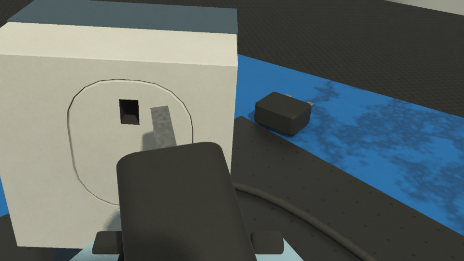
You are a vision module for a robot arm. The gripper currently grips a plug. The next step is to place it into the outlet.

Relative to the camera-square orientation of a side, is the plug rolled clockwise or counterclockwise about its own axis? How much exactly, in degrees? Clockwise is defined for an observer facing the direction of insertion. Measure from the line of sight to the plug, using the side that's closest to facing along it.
3° clockwise
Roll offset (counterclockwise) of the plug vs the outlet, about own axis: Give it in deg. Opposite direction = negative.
3
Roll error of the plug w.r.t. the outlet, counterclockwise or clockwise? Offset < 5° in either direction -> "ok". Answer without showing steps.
ok
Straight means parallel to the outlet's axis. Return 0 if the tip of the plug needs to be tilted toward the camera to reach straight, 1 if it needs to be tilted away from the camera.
1
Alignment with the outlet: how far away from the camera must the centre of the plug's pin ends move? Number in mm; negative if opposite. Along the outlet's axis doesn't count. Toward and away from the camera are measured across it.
6.1
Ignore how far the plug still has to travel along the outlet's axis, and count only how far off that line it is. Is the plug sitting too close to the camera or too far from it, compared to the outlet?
Too close
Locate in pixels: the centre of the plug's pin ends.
(163, 148)
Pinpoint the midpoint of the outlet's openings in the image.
(131, 149)
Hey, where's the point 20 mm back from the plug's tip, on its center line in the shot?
(176, 213)
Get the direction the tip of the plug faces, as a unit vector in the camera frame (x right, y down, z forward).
[-0.24, -0.69, 0.69]
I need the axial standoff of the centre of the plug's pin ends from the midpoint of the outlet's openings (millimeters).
4.8
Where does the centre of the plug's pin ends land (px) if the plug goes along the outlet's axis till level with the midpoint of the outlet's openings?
(165, 137)
